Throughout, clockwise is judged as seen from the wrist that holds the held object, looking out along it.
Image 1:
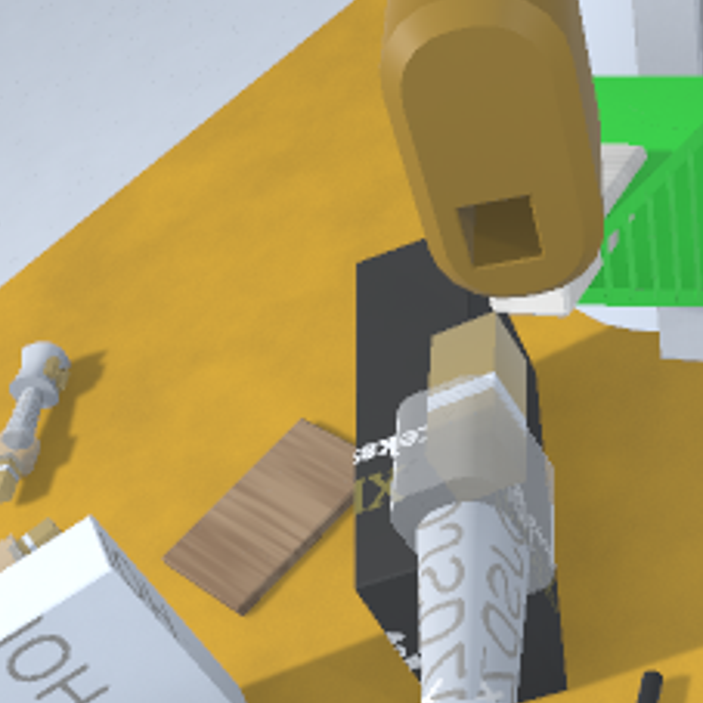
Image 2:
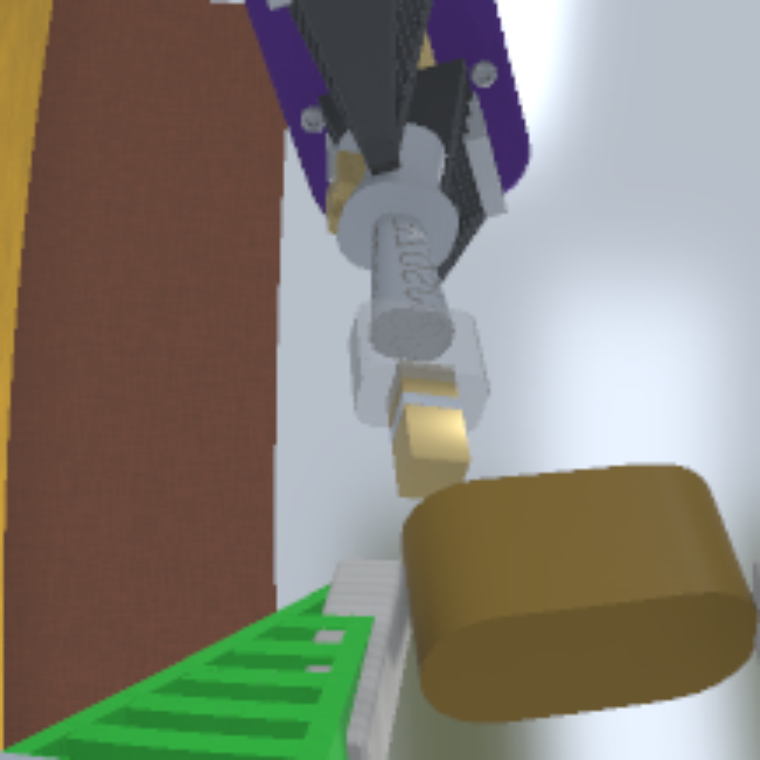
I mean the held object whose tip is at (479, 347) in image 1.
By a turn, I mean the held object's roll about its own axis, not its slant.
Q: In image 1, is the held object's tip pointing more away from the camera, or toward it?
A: away

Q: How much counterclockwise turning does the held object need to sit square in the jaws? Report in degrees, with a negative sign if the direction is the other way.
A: -29
